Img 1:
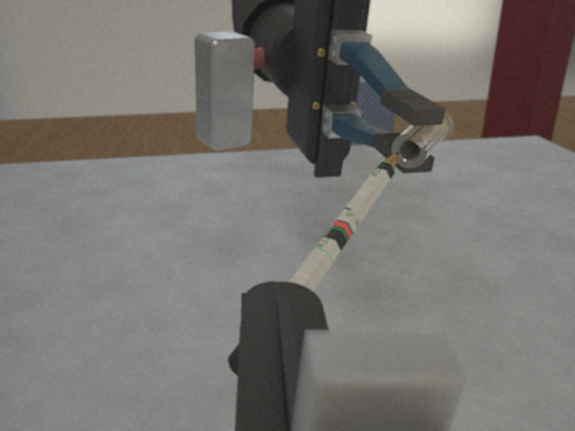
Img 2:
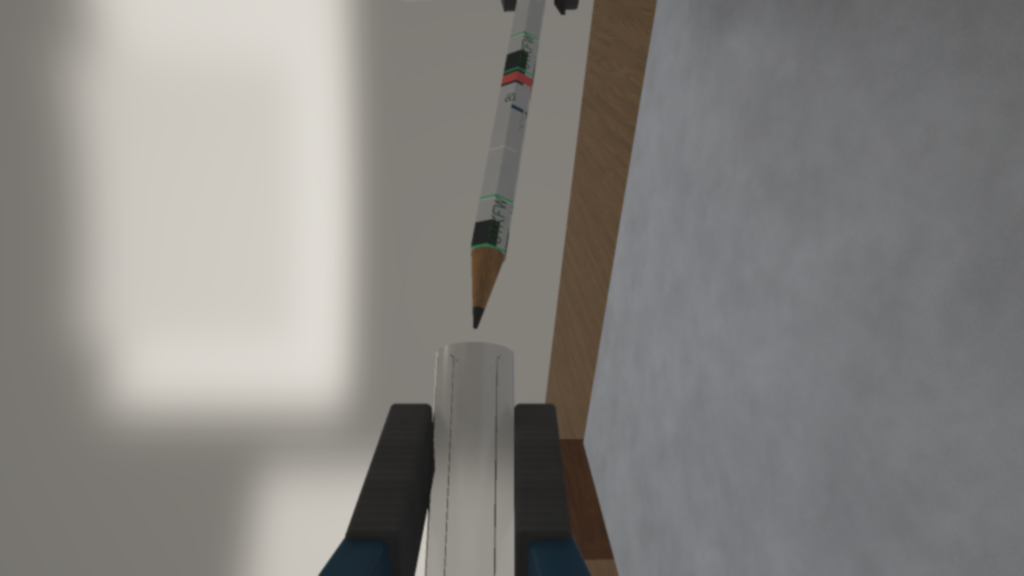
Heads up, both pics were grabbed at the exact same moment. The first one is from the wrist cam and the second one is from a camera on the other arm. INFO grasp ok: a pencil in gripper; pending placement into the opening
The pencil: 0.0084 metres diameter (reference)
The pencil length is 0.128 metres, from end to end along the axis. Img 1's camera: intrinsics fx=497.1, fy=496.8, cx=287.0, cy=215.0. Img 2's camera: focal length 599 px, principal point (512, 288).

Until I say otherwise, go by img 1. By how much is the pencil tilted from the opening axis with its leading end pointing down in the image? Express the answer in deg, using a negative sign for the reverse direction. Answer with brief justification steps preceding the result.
Leading end at (398, 152)
50 mm back along its center line: (355, 210)
If it were straight, that would be at (354, 194)
The difference has a component of 16.9 px down in the image
At about 2.54 px/mm, that's 16.9 / 2.54 = 6.7 mm
Its tail end leans asin(6.7 / 50) = 8° that way, so its leading end points up in the image
=> -8
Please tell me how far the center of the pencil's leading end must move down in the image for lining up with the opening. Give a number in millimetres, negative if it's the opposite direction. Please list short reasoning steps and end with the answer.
Leading end at (398, 152), opening at (408, 151)
Gap along the axis ≈ 4.5 mm
Pushed straight in, it lands at (401, 149)
Its miss has a component of 0.5 px up in the image
Scale that way ≈ 2.18 px/mm
Offset = 0.5 / 2.18 = 0.2 mm
=> 0.2
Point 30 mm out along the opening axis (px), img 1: (386, 173)
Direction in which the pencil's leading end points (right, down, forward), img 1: [0.47, -0.51, 0.72]
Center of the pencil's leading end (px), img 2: (475, 328)
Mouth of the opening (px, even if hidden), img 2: (475, 354)
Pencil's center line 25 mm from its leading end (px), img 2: (493, 223)
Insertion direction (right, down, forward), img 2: [0.00, 0.91, -0.42]
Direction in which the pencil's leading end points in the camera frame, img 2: [-0.13, 0.89, -0.43]
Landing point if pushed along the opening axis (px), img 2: (474, 349)
